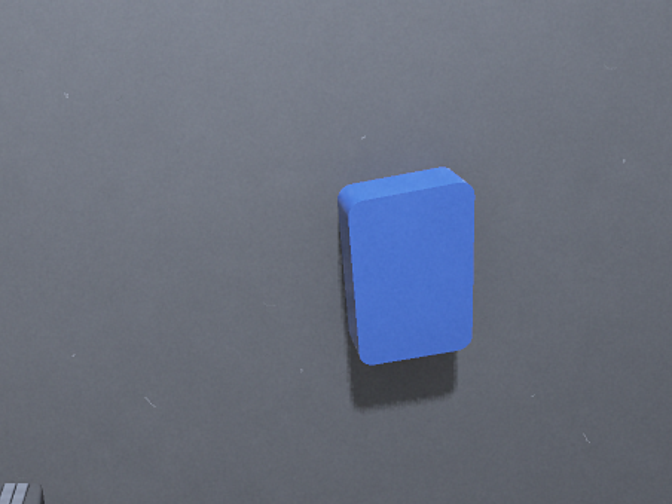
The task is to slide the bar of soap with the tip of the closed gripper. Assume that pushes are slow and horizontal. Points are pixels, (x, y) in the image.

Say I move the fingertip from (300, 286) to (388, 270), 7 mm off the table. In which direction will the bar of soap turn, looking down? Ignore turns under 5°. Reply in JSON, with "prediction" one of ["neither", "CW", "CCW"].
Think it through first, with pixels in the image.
In the image, it goes mostly right.
The center of mass is at (405, 269). Projected to the push's height, it's at (402, 265).
The push's line passes through the center of mass.
Pushing right, through the center of mass, slides it with almost no turn.
Answer: {"prediction": "neither"}
